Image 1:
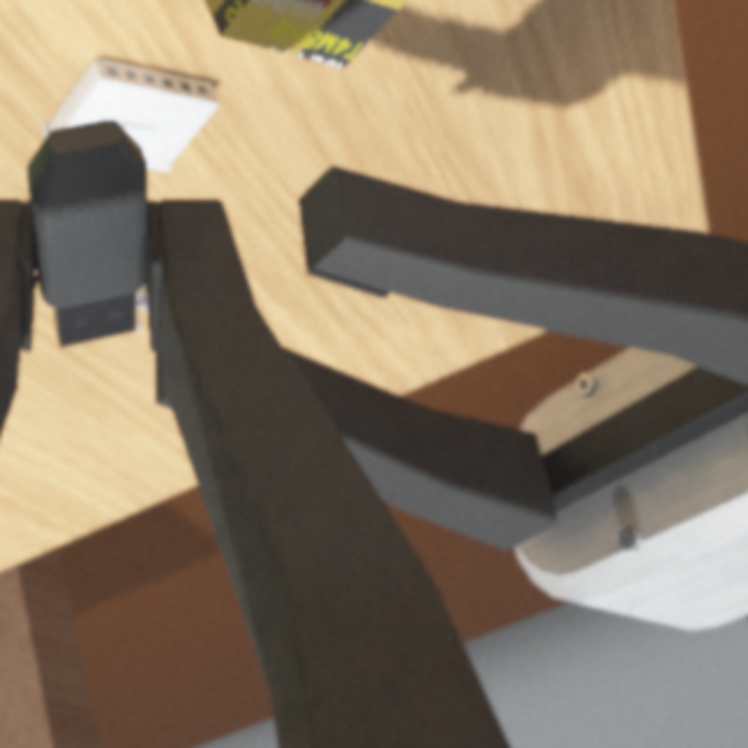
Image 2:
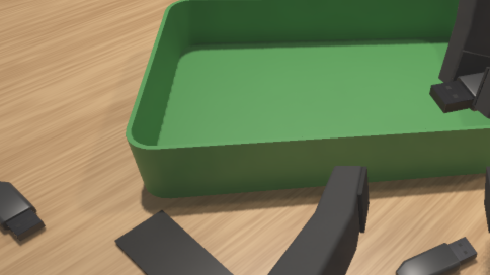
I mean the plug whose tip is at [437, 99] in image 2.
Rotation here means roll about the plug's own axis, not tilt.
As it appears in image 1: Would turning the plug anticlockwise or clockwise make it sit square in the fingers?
clockwise
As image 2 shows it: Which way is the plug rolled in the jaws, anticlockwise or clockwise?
clockwise
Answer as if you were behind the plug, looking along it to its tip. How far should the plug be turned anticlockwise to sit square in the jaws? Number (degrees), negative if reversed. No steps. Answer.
-13
